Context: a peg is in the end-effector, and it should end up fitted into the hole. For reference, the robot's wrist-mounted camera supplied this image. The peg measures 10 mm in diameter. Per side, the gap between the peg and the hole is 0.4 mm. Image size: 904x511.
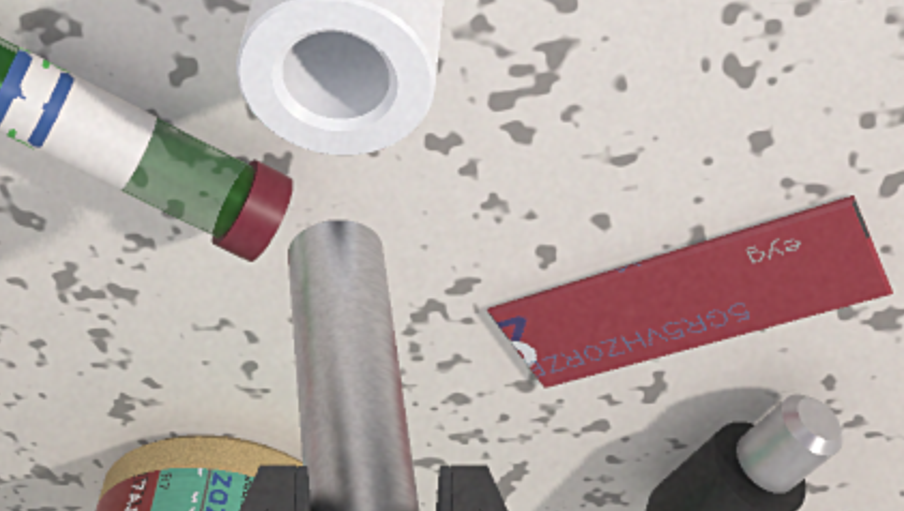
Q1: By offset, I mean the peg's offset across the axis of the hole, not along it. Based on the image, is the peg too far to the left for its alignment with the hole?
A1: No

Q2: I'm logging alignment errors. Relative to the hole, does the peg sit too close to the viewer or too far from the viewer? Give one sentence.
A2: It sits too far from the viewer.

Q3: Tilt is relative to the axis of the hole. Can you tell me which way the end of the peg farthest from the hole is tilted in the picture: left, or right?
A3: Right
